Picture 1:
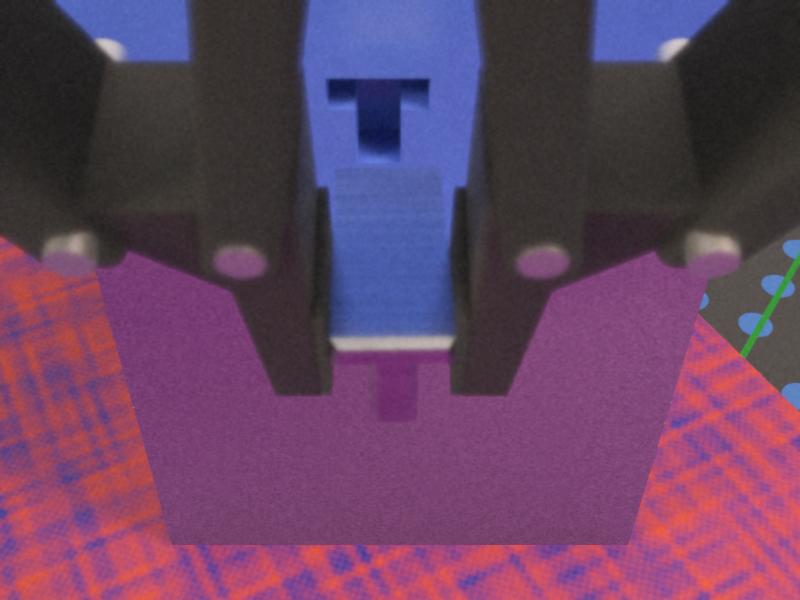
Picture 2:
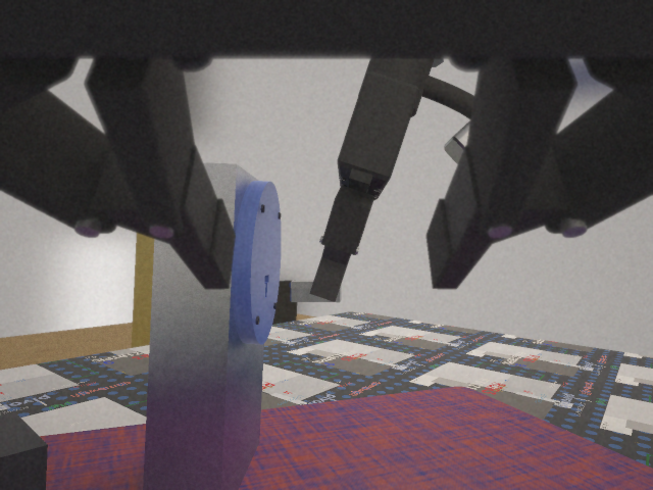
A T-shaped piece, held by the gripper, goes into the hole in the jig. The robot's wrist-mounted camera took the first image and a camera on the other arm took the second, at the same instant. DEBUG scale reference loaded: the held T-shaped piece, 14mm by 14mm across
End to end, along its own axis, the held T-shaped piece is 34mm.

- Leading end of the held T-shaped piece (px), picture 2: [290, 291]
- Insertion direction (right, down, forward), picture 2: [-1.00, -0.05, 0.04]
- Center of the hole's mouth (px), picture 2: [266, 286]
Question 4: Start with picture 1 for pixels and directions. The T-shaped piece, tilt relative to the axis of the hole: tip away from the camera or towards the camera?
Away
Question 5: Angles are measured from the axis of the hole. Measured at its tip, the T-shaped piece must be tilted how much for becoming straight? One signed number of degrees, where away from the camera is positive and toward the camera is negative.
-2.6°
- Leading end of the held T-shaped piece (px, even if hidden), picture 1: [388, 205]
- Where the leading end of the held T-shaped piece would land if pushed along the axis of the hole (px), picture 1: [388, 136]
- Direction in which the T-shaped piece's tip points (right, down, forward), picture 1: [-0.02, -0.67, 0.74]
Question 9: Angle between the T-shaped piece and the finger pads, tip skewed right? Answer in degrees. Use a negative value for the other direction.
-1.1
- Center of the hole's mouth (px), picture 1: [378, 122]
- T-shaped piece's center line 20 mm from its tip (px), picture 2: [319, 291]
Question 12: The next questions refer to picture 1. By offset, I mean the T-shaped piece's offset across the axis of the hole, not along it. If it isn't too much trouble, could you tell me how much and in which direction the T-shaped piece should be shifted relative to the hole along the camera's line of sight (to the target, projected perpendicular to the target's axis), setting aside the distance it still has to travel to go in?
2.6 mm toward the camera
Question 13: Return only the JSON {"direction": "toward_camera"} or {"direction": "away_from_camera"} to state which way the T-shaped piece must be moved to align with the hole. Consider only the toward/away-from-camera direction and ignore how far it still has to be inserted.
{"direction": "toward_camera"}
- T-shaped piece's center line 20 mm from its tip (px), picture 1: [390, 302]
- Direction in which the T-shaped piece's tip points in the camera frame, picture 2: [-1.00, 0.00, 0.02]
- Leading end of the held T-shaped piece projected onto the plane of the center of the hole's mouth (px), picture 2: [266, 290]
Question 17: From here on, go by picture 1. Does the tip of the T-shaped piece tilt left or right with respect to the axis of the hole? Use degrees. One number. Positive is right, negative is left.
-1.1
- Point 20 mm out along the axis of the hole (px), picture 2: [296, 288]
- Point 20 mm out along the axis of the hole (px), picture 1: [377, 208]
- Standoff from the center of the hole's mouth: 16.1 mm
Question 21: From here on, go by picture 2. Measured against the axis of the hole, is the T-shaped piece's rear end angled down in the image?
No
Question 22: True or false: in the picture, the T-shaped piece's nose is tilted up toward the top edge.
False
